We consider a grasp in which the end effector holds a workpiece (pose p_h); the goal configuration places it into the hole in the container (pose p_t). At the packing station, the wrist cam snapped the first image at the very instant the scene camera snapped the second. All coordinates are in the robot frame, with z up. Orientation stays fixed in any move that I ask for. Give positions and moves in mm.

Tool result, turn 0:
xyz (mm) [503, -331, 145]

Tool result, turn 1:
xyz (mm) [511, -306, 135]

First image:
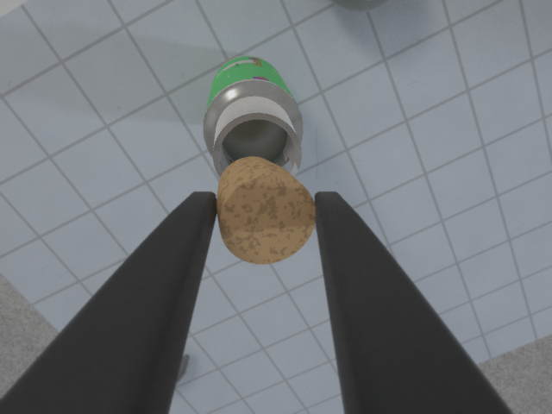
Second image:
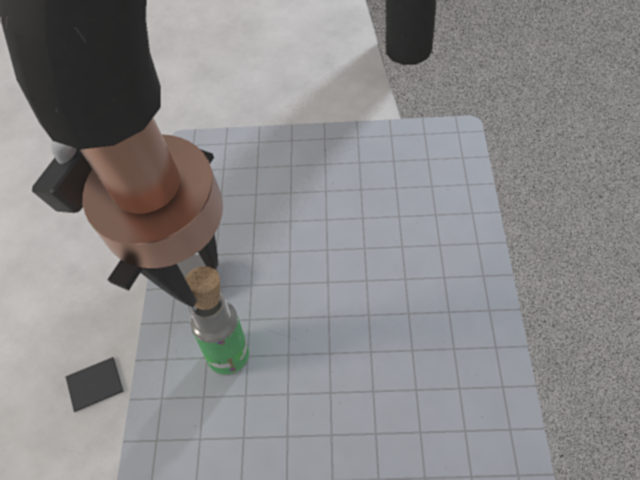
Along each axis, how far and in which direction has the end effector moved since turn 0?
[8, 25, -10]
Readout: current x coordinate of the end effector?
511
